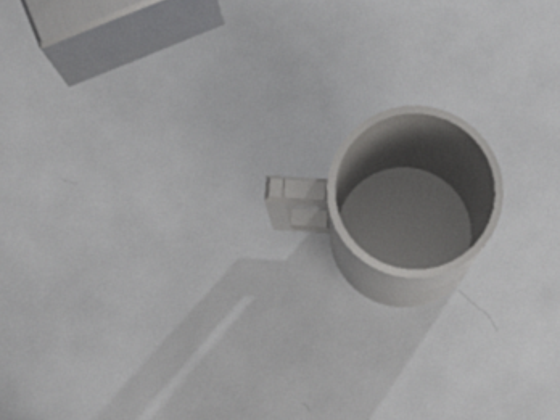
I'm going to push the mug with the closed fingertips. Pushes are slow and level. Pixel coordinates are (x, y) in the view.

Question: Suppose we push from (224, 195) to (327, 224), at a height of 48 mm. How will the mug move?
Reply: It slides, and turns counterclockwise by about 20° (seen from above).
